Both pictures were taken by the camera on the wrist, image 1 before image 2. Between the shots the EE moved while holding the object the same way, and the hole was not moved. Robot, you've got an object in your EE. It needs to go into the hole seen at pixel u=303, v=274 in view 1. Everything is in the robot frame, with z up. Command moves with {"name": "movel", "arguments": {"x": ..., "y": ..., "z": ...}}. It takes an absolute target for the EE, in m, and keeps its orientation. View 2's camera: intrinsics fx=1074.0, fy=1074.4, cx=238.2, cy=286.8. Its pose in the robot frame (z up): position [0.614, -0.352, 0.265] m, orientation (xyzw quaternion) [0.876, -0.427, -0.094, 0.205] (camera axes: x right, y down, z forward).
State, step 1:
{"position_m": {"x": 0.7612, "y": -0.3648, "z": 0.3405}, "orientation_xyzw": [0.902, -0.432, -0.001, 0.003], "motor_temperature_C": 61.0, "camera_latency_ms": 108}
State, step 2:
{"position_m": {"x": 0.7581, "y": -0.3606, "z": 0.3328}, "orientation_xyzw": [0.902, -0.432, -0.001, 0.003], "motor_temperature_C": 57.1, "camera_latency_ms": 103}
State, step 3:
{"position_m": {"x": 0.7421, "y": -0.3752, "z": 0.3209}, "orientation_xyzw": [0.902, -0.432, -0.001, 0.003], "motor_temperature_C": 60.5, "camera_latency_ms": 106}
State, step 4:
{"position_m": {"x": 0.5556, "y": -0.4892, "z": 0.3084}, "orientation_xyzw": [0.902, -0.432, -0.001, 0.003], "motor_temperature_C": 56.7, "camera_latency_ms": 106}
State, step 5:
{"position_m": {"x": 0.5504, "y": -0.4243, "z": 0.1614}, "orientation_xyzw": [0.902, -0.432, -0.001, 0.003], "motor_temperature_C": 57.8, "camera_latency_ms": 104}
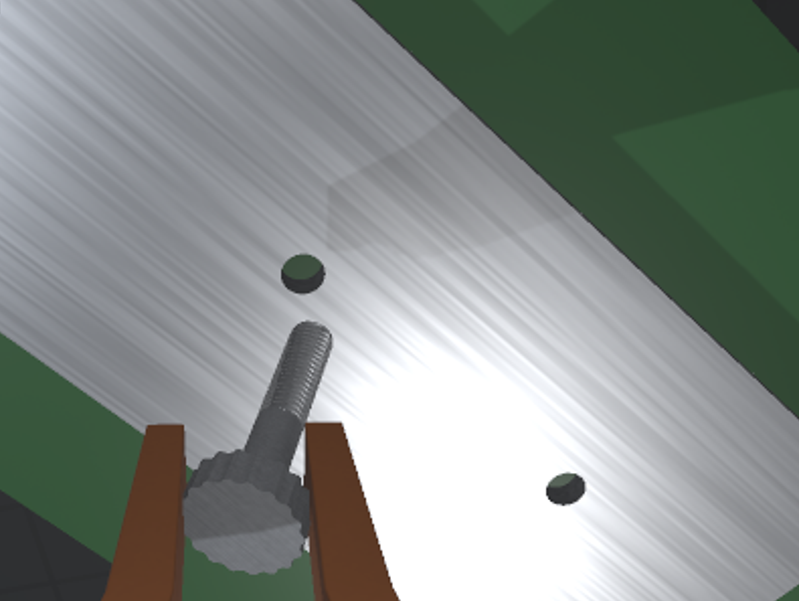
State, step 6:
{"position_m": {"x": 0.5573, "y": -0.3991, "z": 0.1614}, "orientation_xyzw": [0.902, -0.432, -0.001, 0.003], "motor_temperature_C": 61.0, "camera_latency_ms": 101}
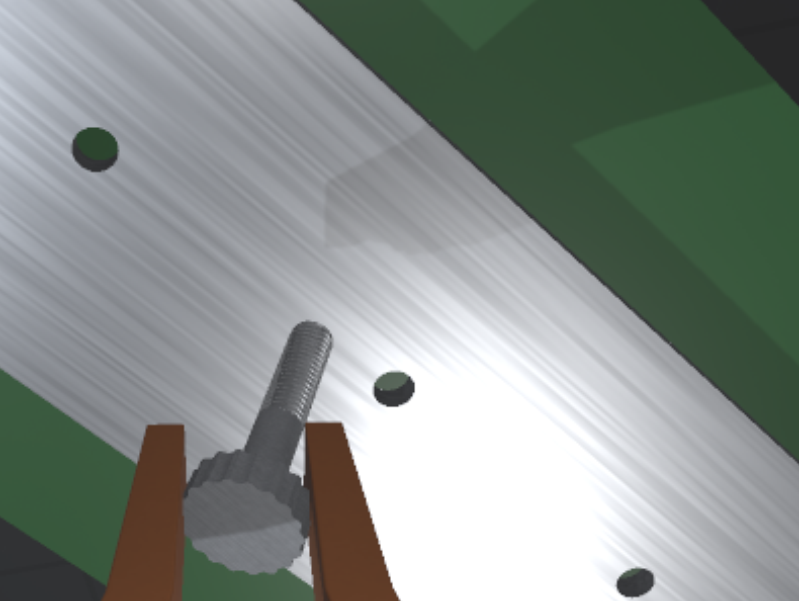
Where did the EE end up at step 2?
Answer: {"x": 0.7581, "y": -0.3606, "z": 0.3328}
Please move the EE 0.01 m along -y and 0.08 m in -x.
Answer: {"name": "movel", "arguments": {"x": 0.4773, "y": -0.4091, "z": 0.1614}}
